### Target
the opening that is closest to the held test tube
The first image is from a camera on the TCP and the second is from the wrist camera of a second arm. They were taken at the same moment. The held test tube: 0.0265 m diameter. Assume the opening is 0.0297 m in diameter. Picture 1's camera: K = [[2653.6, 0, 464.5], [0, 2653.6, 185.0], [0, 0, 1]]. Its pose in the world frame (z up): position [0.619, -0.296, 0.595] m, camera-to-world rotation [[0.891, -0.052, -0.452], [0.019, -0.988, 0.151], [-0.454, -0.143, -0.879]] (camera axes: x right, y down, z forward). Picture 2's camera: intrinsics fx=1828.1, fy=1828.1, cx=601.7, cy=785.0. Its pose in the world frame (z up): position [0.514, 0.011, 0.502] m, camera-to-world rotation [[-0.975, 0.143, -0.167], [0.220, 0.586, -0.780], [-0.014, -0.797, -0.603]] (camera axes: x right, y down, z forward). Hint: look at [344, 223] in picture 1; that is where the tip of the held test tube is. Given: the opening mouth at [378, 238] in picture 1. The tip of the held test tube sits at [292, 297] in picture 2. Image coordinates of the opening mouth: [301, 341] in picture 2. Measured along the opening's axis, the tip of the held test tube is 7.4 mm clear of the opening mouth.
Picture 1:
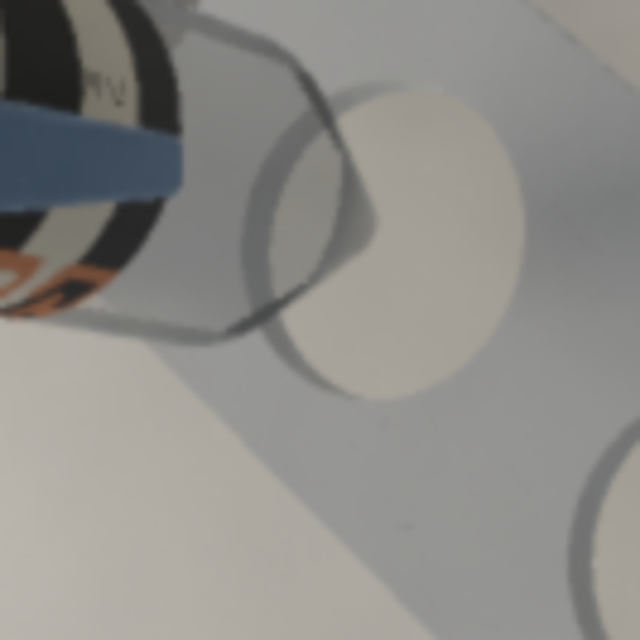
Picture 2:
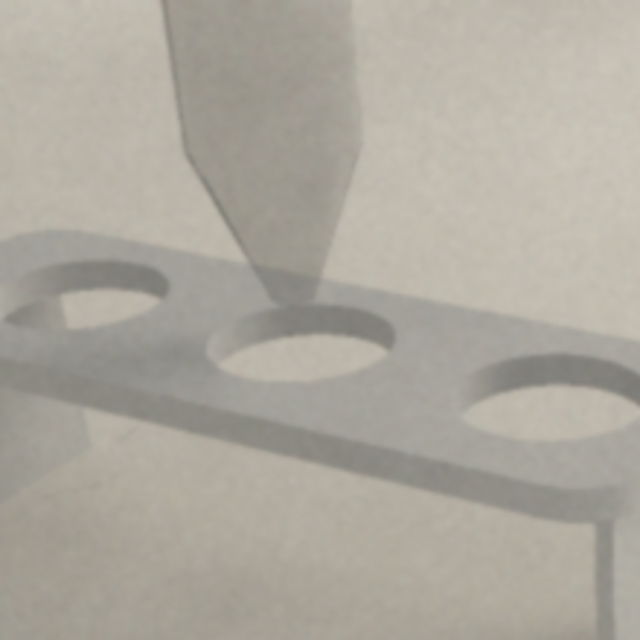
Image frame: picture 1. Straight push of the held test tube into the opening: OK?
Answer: Yes. It's lined up and straight, so slide it straight in.
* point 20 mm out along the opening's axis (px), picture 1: [265, 209]
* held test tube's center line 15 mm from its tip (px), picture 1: [256, 200]
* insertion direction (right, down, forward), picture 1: [0.45, 0.14, 0.88]
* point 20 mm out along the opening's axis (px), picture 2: [287, 216]
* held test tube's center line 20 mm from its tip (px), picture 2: [277, 168]
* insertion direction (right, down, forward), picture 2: [0.01, 0.80, 0.60]
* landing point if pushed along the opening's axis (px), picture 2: [298, 342]
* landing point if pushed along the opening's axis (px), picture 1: [384, 233]

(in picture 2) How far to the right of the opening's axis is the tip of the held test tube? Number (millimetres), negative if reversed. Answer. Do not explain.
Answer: -1
